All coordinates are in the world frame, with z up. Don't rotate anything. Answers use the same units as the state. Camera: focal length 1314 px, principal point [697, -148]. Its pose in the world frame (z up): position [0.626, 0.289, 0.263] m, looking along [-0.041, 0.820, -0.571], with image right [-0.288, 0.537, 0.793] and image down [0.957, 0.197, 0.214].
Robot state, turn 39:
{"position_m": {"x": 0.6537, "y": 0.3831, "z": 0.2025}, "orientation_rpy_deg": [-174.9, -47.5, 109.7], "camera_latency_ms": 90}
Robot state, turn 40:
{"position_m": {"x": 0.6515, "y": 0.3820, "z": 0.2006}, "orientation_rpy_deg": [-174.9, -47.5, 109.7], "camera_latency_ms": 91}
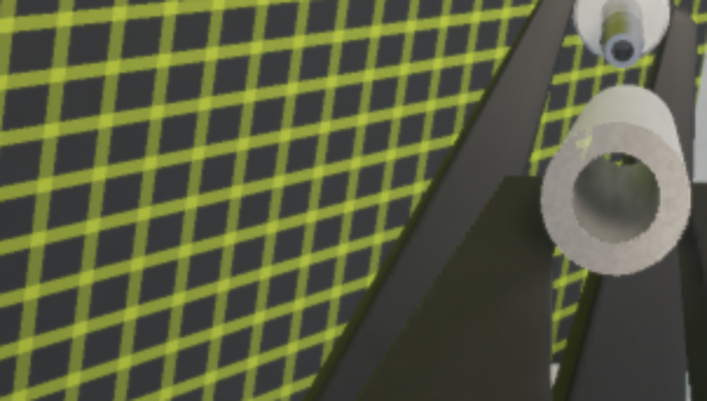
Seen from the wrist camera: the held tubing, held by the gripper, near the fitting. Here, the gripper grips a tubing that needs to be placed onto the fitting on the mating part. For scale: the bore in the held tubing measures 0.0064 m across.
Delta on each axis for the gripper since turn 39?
{"x": -0.0022, "y": -0.0011, "z": -0.0019}

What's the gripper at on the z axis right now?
0.2006 m
